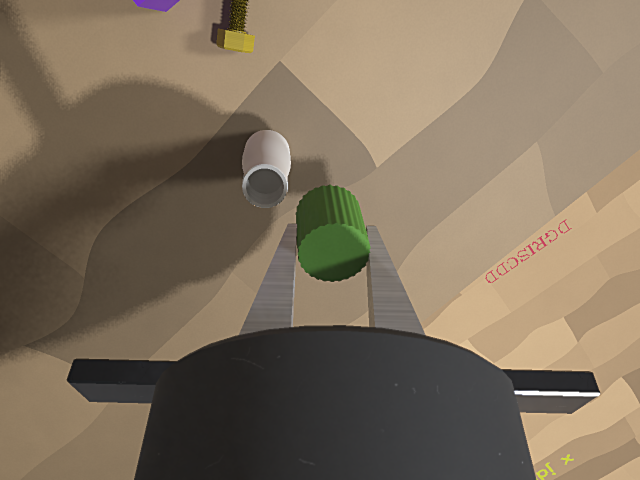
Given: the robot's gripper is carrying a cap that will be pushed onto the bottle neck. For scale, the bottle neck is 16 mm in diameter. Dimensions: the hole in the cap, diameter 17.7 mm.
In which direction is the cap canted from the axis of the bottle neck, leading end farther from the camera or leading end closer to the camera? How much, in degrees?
11 deg closer
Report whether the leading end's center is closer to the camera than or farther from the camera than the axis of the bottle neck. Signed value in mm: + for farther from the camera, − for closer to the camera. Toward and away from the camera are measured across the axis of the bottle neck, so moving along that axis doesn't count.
7.8
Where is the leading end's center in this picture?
(328, 213)
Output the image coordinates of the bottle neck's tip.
(264, 186)
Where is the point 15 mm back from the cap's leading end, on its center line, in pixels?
(332, 239)
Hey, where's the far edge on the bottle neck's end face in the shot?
(268, 208)
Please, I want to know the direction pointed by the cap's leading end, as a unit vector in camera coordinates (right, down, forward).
[-0.06, -0.57, 0.82]
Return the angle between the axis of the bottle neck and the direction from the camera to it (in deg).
18
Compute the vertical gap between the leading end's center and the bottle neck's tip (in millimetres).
12.2
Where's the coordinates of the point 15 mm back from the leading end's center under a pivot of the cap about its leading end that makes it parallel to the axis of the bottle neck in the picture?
(333, 231)
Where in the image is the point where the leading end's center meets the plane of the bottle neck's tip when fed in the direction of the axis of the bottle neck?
(324, 201)
